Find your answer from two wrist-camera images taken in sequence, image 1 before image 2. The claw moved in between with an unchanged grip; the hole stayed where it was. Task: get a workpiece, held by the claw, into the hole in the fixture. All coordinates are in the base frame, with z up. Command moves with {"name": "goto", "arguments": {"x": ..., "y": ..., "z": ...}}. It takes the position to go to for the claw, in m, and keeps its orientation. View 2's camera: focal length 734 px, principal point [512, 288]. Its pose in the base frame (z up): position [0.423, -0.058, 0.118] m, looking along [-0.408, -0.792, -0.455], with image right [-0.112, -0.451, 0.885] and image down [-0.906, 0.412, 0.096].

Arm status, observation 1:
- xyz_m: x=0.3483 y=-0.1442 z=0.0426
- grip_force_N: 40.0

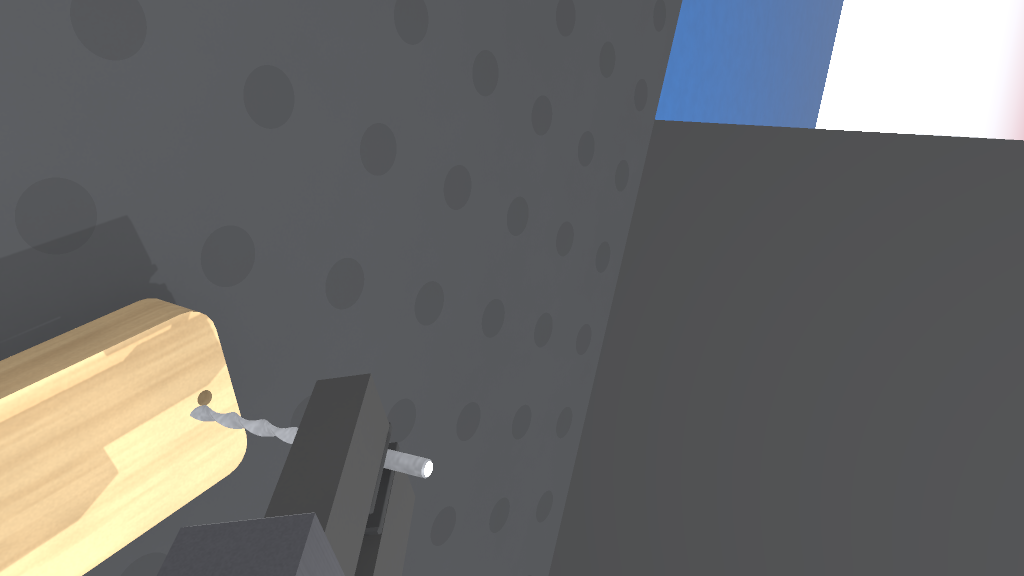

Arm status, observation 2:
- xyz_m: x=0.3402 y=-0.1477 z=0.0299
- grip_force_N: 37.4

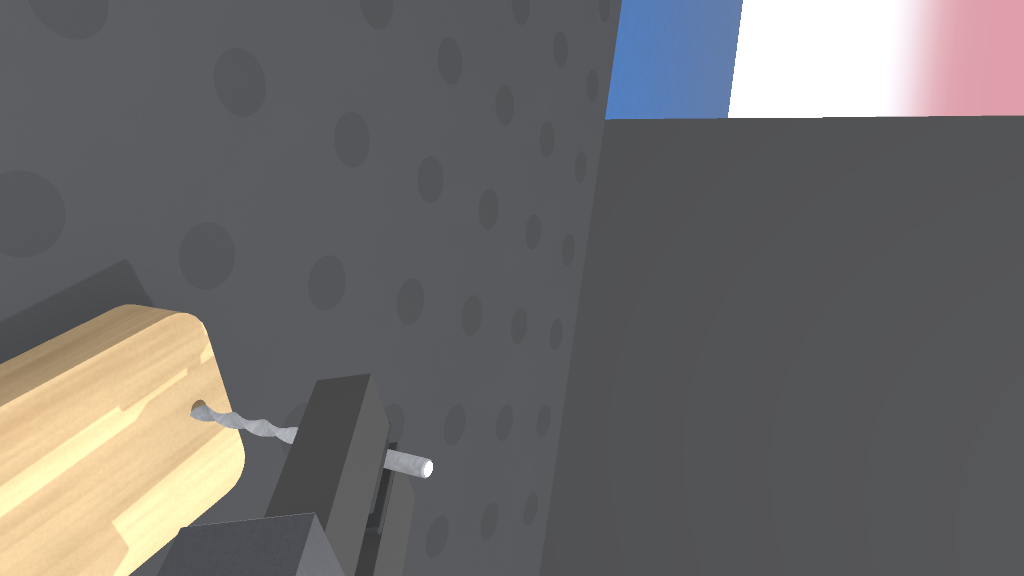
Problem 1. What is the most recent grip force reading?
37.4 N
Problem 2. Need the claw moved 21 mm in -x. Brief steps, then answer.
Now at x=0.3402 y=-0.1477 z=0.0299
Move by x=-0.0210 y=0.0000 z=0.0000
x: 0.3402 - 0.0210 = 0.3192
y: -0.1477 + 0.0000 = -0.1477
z: 0.0299 + 0.0000 = 0.0299
=> {"name": "goto", "arguments": {"x": 0.3192, "y": -0.1477, "z": 0.0299}}
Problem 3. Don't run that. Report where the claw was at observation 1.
x=0.3483 y=-0.1442 z=0.0426
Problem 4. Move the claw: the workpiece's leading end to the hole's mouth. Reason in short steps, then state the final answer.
Now at x=0.3402 y=-0.1477 z=0.0299
Move by x=0.0001 y=-0.0009 z=-0.0001
x: 0.3402 + 0.0001 = 0.3403
y: -0.1477 - 0.0009 = -0.1486
z: 0.0299 - 0.0001 = 0.0298
=> {"name": "goto", "arguments": {"x": 0.3403, "y": -0.1486, "z": 0.0298}}
